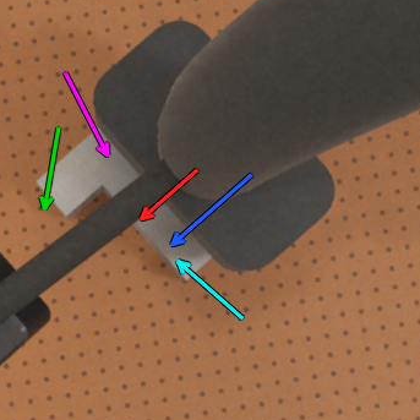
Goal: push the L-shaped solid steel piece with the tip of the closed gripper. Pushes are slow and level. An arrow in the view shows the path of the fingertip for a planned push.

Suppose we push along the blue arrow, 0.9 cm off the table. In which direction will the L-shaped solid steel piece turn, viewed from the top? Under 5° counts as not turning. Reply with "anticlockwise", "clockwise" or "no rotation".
clockwise
